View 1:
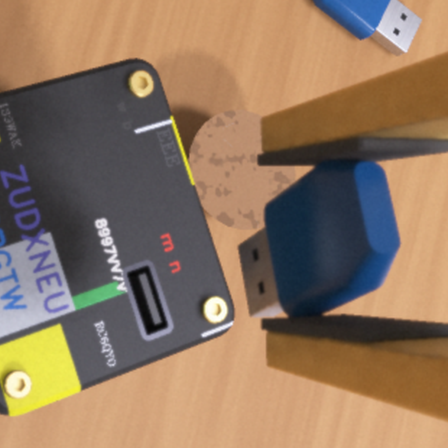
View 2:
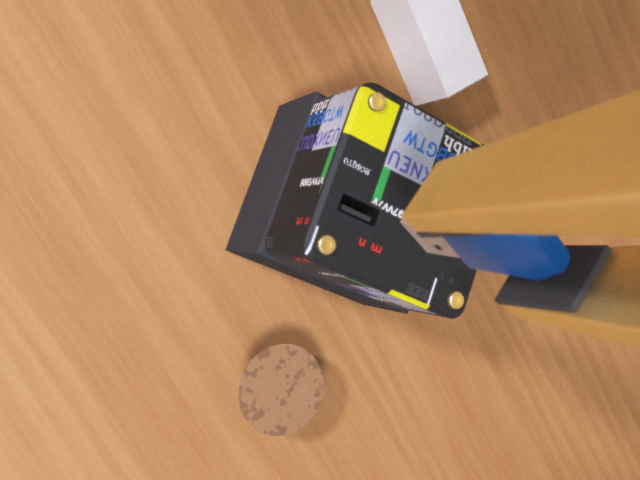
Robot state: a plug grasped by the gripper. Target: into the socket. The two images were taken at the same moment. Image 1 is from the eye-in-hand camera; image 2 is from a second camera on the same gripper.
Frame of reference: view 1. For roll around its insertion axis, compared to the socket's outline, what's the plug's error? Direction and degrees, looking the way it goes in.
Clockwise 16°
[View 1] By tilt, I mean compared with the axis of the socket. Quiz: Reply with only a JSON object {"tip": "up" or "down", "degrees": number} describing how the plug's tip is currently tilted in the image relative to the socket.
{"tip": "down", "degrees": 12}
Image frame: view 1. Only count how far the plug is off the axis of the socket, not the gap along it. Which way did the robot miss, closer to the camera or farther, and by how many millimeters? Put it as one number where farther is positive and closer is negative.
+5.3 mm
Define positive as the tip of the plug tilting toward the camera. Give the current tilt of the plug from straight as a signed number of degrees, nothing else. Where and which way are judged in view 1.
-2
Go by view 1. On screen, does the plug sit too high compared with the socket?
Yes
